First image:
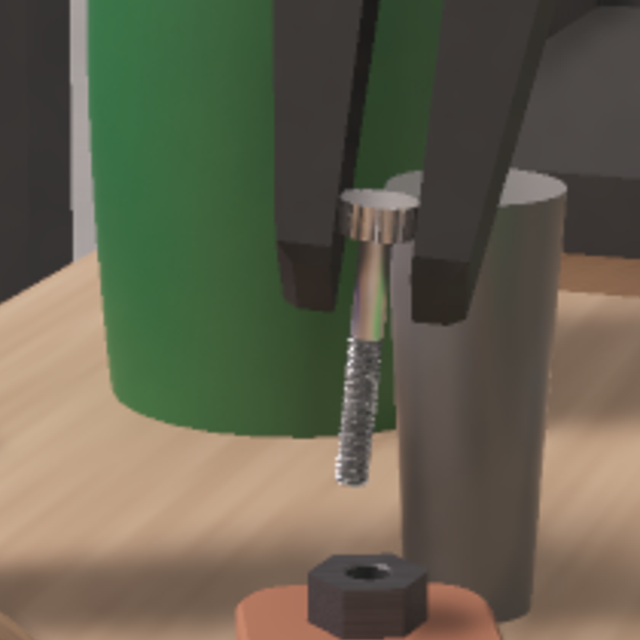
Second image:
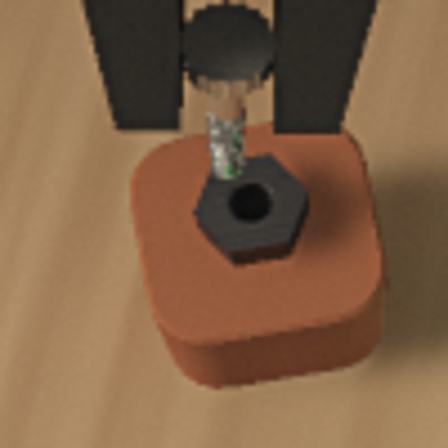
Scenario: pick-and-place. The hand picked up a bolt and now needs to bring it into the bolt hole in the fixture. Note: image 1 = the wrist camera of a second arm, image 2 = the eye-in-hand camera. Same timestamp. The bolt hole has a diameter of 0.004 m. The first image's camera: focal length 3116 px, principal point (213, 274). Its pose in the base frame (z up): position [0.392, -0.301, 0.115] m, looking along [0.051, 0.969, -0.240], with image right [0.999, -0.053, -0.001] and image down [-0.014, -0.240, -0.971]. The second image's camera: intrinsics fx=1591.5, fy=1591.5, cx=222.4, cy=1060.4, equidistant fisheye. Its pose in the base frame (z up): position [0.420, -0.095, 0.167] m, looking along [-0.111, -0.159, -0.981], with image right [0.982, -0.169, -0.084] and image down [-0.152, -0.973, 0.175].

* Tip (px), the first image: (351, 482)
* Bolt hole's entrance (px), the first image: (368, 571)
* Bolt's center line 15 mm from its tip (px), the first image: (368, 319)
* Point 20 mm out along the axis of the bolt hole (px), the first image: (370, 353)
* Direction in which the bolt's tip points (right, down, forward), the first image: [-0.08, 0.96, 0.26]
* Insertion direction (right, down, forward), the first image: [0.00, 0.97, 0.24]
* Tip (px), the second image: (226, 164)
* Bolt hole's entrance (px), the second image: (250, 201)
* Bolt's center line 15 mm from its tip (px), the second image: (227, 98)
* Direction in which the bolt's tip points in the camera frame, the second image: [0.00, -0.18, 0.98]
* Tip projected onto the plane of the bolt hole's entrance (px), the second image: (233, 195)
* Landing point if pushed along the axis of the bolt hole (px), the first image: (350, 568)
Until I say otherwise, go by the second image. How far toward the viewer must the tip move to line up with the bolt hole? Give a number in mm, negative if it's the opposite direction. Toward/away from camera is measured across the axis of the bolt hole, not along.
1
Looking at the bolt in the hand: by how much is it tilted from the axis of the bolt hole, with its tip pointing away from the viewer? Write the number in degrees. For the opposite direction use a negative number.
1.4
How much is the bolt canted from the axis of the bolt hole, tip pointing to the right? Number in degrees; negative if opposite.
-4.7
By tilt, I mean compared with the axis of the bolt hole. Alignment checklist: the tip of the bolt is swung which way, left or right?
left
